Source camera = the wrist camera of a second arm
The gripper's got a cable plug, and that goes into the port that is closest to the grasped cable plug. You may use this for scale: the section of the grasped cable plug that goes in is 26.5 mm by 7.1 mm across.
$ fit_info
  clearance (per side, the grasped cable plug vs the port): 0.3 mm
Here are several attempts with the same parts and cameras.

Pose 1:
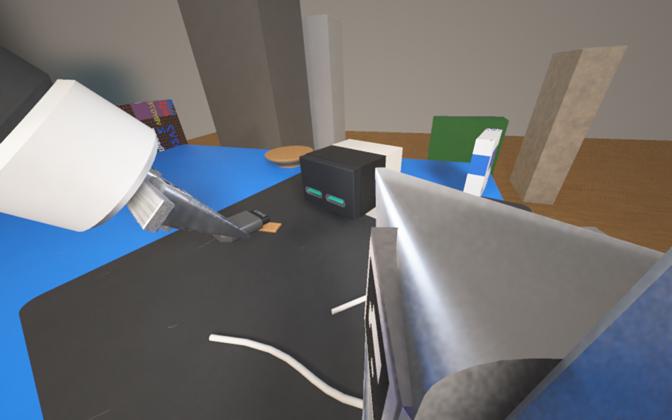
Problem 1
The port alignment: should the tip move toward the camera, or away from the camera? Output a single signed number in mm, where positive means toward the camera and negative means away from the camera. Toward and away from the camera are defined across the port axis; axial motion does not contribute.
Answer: 2.3
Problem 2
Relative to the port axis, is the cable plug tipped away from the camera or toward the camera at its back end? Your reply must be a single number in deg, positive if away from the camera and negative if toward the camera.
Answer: -4
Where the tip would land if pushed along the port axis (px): (312, 191)
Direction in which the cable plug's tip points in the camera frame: [0.63, -0.36, 0.69]

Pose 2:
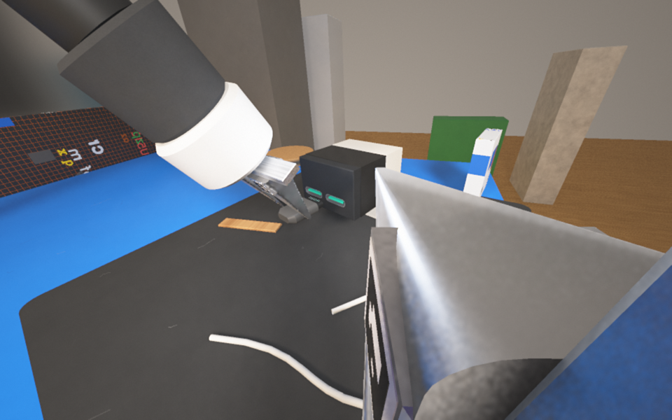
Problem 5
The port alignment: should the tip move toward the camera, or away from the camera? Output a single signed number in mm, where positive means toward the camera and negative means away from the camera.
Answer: 0.0
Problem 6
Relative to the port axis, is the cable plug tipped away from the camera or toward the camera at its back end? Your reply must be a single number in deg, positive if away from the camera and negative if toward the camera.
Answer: 3
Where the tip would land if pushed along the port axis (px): (317, 200)
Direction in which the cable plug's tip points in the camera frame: [0.69, -0.41, 0.59]

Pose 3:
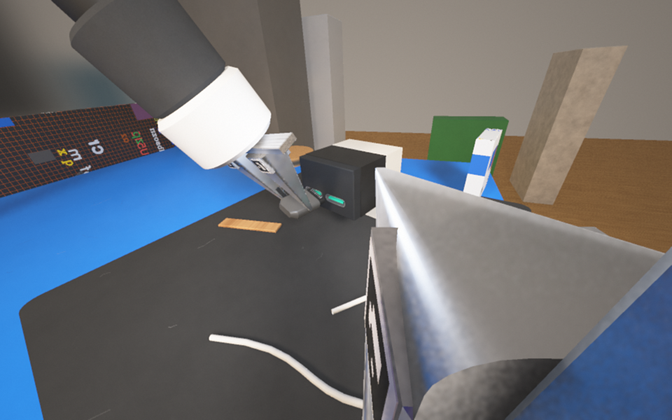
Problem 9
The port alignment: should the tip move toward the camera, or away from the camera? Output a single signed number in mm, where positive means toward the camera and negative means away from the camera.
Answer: -4.0
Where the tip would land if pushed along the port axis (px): (317, 195)
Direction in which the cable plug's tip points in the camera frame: [0.67, -0.38, 0.64]

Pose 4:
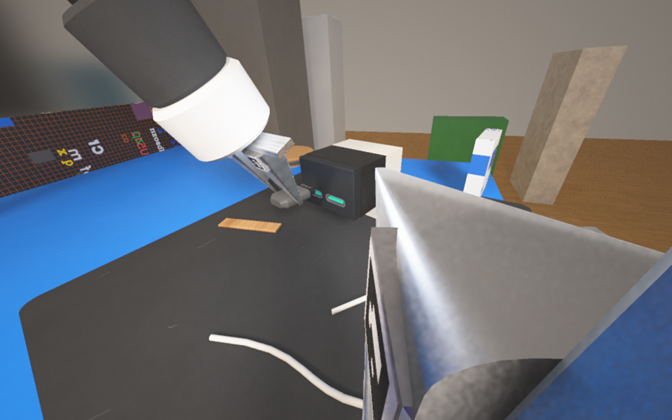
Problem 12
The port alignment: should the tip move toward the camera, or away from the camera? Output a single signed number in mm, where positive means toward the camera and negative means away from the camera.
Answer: 5.7
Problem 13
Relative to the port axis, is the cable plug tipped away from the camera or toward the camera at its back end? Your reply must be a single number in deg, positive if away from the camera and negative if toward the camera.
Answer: 0
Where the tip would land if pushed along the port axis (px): (308, 188)
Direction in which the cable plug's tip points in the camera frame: [0.66, -0.40, 0.63]

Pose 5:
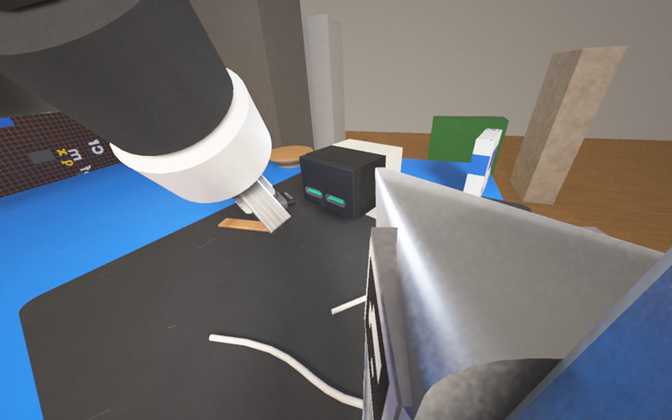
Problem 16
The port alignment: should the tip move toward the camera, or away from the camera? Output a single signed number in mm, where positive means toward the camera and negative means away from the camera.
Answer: -1.5
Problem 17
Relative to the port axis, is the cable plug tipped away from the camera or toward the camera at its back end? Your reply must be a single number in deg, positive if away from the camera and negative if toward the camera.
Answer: 10
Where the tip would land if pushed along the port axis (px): (312, 187)
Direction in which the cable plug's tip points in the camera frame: [0.82, -0.27, 0.50]

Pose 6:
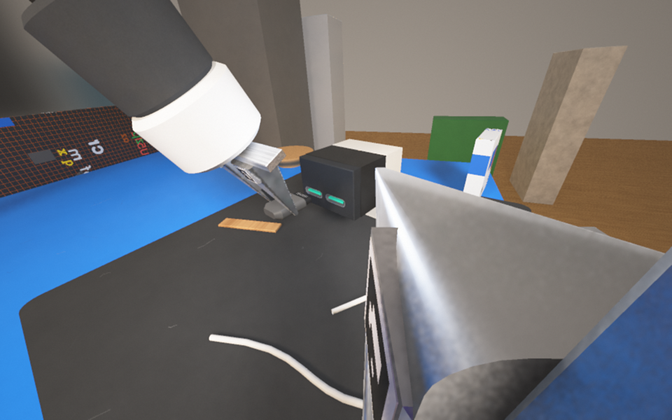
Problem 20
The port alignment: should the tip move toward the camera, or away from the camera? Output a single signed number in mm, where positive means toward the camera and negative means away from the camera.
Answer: 0.0
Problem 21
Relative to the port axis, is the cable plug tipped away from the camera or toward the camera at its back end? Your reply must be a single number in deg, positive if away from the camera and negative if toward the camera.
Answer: 0
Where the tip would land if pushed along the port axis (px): (313, 192)
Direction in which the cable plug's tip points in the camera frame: [0.66, -0.40, 0.63]
